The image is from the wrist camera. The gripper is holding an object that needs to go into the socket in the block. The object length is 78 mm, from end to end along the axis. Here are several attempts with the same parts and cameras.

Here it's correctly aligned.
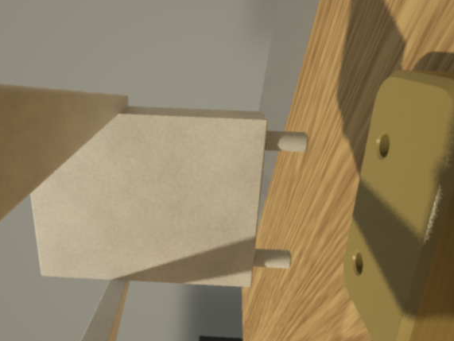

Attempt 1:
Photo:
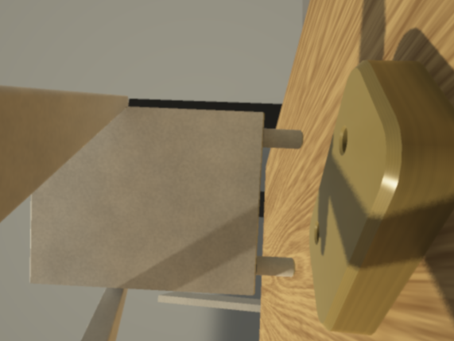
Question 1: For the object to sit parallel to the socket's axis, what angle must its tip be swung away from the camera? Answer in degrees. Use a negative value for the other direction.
-5

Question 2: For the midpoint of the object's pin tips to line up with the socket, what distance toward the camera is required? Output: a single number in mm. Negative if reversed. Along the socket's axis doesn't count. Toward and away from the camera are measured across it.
+0.4

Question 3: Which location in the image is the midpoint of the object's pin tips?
[297, 204]

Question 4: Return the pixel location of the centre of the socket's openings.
[328, 192]

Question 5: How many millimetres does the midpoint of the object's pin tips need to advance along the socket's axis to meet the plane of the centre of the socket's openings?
8.7 mm

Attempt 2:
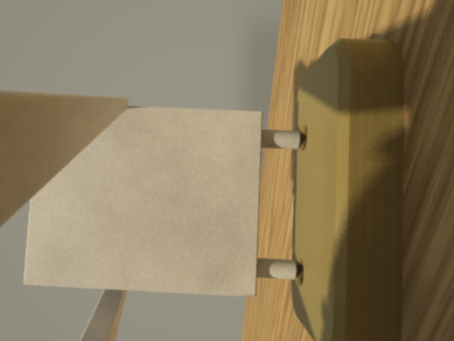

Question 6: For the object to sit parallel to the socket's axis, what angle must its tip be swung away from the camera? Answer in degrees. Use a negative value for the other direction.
0

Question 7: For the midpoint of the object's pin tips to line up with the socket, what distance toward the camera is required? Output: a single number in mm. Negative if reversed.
+4.4

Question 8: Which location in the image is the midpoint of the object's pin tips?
[297, 204]

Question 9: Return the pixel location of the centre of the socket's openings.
[301, 203]

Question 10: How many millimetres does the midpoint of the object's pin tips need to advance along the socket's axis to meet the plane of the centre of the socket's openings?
0.1 mm
